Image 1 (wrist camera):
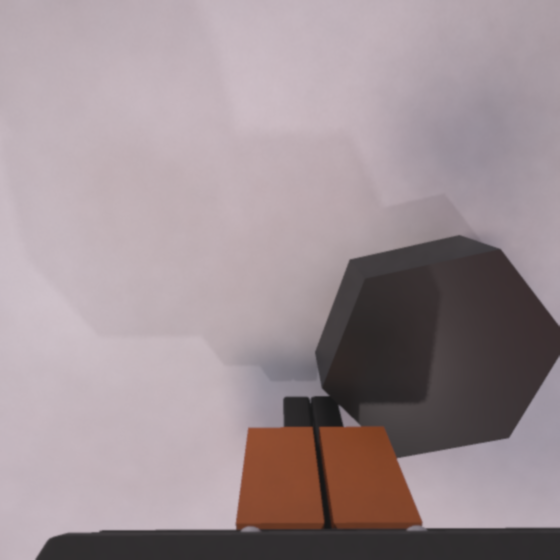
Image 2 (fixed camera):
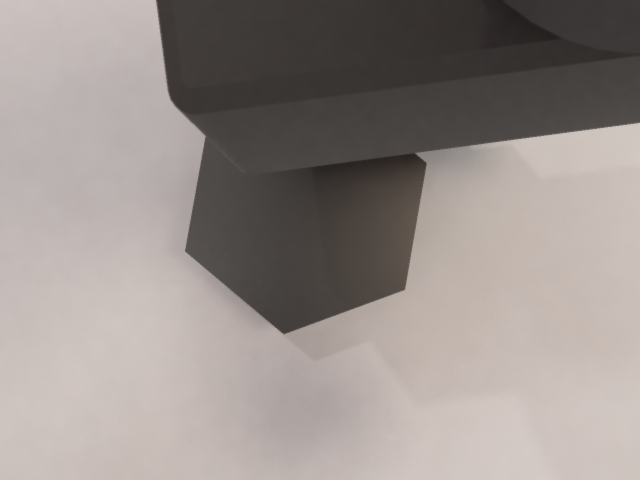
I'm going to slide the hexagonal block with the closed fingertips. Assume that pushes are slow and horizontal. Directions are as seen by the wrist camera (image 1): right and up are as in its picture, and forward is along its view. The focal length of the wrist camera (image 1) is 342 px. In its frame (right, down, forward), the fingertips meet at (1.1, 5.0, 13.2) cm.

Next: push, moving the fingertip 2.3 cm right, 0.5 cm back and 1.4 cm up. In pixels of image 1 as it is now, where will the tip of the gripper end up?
(372, 375)

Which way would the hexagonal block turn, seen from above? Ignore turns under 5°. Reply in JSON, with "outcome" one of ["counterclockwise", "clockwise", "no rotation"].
{"outcome": "no rotation"}

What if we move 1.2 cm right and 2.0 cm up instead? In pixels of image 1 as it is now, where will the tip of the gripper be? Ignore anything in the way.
(339, 356)

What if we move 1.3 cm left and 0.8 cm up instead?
(275, 387)

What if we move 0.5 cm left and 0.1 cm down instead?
(296, 411)

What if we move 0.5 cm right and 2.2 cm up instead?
(323, 353)

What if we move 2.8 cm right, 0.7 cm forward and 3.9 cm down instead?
(375, 498)
